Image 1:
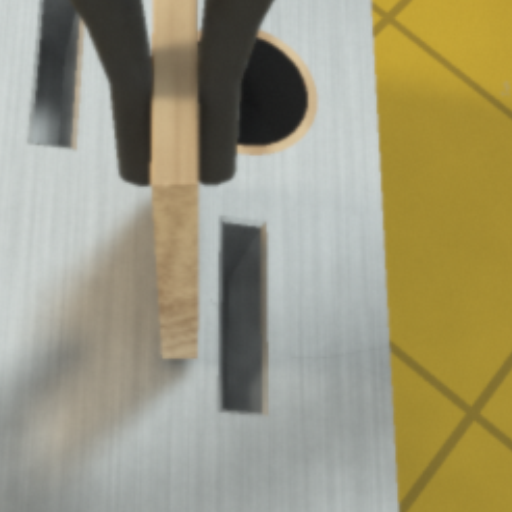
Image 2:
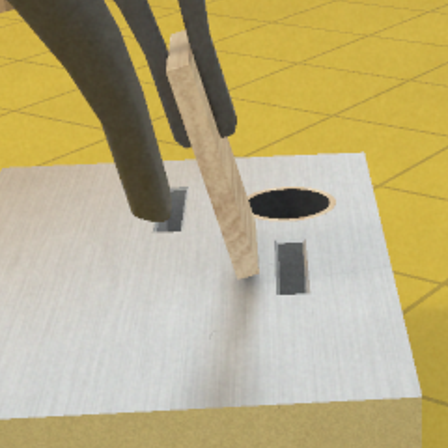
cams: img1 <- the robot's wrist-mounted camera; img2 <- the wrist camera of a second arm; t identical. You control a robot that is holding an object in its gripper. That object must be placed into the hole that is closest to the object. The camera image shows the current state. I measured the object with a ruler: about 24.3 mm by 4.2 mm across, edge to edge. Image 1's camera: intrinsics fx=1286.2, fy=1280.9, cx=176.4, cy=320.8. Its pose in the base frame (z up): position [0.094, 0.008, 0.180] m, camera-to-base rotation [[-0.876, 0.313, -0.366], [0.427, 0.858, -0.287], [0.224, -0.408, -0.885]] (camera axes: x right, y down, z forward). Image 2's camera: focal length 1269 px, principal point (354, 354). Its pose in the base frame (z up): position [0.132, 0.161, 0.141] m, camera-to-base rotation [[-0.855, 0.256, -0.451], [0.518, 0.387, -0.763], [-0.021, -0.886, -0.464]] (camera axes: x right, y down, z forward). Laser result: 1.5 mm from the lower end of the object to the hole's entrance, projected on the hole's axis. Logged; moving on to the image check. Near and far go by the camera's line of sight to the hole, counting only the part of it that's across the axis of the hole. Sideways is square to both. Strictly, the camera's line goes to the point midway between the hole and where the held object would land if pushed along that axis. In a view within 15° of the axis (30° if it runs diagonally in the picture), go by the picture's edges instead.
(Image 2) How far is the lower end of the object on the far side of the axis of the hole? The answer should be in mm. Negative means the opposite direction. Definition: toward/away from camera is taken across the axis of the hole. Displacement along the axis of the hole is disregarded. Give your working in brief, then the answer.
Image 2: bottom at (247, 250), hole at (291, 265)
Image 1: bottom at (179, 265), hole at (243, 312)
Let g be the gap along the axis, d the offset away from image 2's camera, and s the offset to the right in image 2
s ≈ -8.2 mm
In image 2 it looks 3.2 mm out along the axis: 0.92 g + 0.4 d + 0.01 s = 3.2
In image 1 it looks 0.6 mm out along the axis: 0.49 g + 0.75 d + 0.44 s = 0.6
Solving: g = 1.6 mm, d = 4.6 mm
So: +4.6
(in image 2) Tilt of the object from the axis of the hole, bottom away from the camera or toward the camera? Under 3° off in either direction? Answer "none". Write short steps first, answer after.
If it were straight, the object would be seen about 67° from end-on
It's seen about 67° from end-on
Its top leans 67 - 67 = 0°
So: none
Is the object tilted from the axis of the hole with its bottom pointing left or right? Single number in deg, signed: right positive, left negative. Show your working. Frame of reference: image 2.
Bottom at (247, 250)
30 mm back along its center line: (197, 103)
If it were straight, that would be at (237, 96)
The difference has a component of 39.7 px left
At about 5.58 px/mm, that's 39.7 / 5.58 = 7.1 mm
Its top leans asin(7.1 / 30) = 14° that way, so its bottom points right
So: +14
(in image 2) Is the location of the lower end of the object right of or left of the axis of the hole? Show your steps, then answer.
Bottom at (247, 250), hole at (291, 265)
Gap along the axis ≈ 1.5 mm
Pushed straight in, it lands at (247, 258)
Its miss has a component of 43.4 px left
Scale that way ≈ 5.27 px/mm
Offset = 43.4 / 5.27 = 8.2 mm
So: Left
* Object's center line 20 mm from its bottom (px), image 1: (177, 181)
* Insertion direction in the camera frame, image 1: [-0.22, 0.41, 0.88]
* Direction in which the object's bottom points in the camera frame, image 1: [0.01, 0.41, 0.91]
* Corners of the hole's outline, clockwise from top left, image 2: (277, 240), (302, 239), (307, 292), (279, 293)
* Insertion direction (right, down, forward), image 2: [0.02, 0.89, 0.46]
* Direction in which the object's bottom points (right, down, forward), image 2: [0.25, 0.84, 0.48]
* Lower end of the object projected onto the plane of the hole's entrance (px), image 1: (176, 271)
